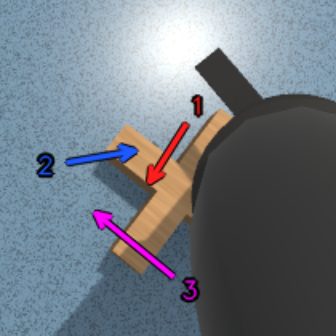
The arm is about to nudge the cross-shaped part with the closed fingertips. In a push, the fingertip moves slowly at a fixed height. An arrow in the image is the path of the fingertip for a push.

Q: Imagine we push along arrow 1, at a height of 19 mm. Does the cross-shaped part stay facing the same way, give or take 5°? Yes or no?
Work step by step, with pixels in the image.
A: The push goes from (185, 125) to (149, 181).
In the image, it goes mostly down.
The center of mass is at (177, 190).
The push's line passes left of the center of mass.
Pushing down, left of the center of mass, turns it counterclockwise.
Answer: No
